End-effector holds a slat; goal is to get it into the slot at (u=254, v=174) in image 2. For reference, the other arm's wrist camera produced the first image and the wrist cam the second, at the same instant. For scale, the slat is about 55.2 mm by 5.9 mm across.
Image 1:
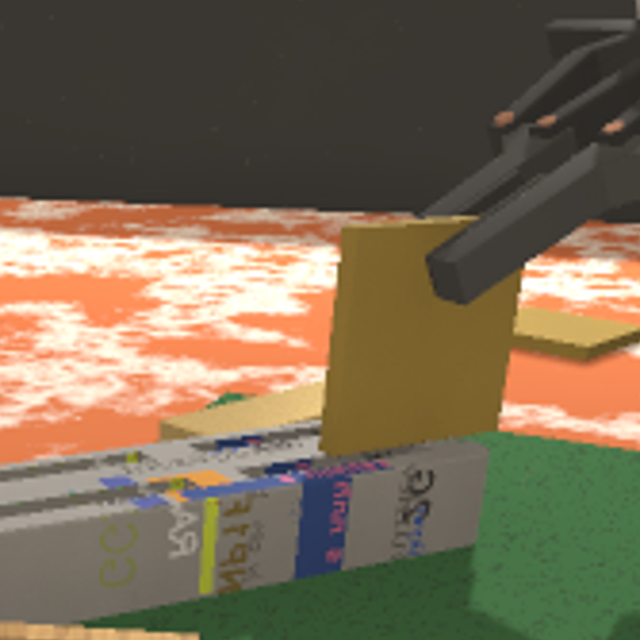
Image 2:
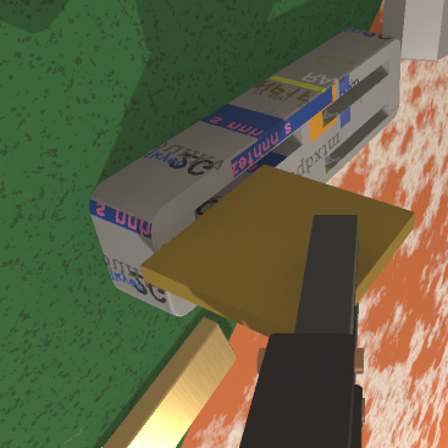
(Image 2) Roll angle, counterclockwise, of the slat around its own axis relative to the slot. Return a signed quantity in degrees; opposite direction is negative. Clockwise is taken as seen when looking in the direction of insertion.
1
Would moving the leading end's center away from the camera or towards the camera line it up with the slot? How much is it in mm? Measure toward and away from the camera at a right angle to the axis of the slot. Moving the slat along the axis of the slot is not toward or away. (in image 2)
away, 16.8 mm
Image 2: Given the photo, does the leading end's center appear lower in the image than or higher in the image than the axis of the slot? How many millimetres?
lower, 17.4 mm
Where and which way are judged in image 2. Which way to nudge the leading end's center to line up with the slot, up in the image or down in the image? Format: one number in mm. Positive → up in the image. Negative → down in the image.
17.4
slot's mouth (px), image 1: [336, 459]
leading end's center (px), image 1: [410, 440]
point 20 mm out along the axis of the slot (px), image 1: [344, 382]
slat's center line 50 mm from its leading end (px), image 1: [436, 246]
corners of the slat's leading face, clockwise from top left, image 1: [318, 450], [481, 425], [498, 431], [332, 457]
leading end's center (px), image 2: [210, 216]
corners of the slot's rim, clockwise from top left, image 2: [193, 210], [301, 127], [302, 144], [197, 230]
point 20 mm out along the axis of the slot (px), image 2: [303, 190]
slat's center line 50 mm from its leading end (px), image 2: [350, 269]
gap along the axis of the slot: 1.8 mm
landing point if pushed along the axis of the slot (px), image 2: [205, 214]
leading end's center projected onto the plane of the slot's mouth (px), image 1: [409, 447]
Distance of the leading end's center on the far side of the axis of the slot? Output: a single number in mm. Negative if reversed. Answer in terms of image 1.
16.5
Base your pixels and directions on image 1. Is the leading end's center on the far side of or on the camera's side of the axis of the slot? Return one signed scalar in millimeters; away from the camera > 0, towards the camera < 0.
16.5
